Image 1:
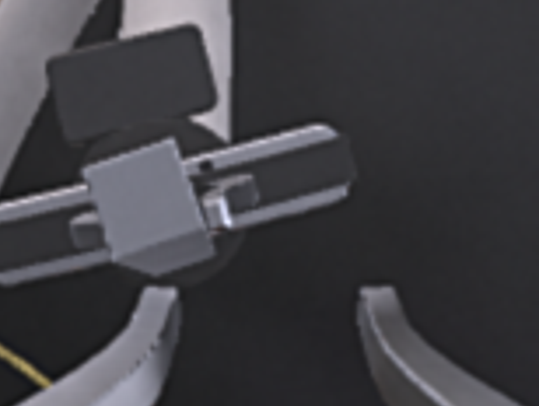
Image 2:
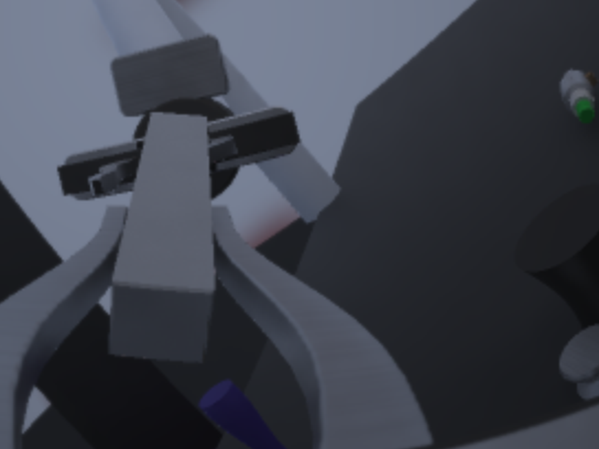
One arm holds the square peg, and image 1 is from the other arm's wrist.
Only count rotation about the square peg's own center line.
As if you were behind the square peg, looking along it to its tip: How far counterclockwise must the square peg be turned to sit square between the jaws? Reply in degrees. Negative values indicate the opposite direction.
+4
